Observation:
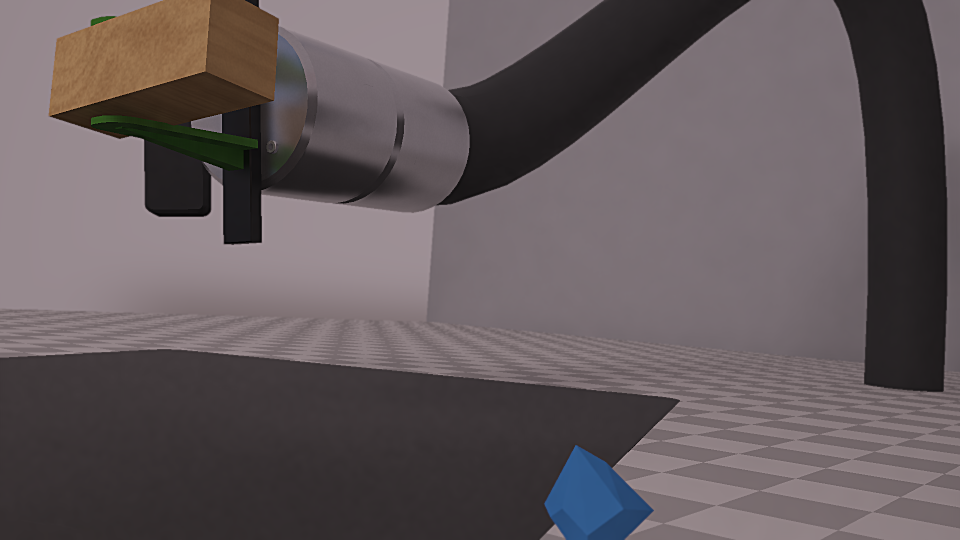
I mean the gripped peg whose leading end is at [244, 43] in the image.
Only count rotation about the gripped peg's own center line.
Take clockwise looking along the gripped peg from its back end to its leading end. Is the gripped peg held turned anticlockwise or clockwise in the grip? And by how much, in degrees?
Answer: 8° anticlockwise
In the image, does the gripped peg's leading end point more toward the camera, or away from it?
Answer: Toward
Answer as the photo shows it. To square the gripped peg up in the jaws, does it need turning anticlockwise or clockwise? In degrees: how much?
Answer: 8° anticlockwise
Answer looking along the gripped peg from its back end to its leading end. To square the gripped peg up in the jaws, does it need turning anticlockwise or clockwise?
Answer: Clockwise
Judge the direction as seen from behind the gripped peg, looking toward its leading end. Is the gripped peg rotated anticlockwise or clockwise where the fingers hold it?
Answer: Anticlockwise
